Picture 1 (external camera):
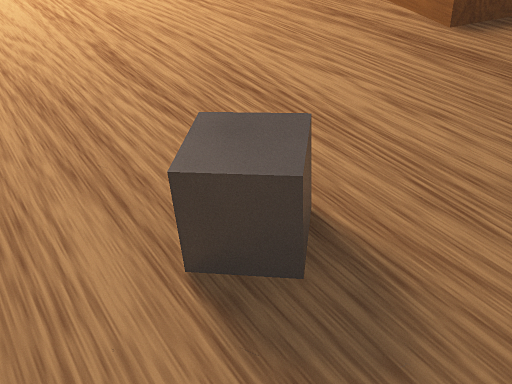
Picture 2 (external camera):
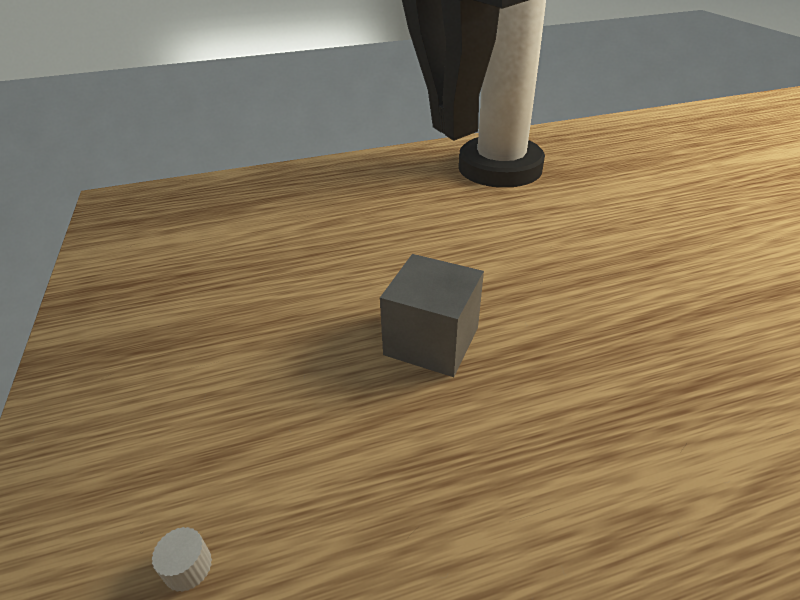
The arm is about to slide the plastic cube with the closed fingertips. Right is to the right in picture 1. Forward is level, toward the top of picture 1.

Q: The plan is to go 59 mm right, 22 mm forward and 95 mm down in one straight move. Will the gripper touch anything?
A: Yes.
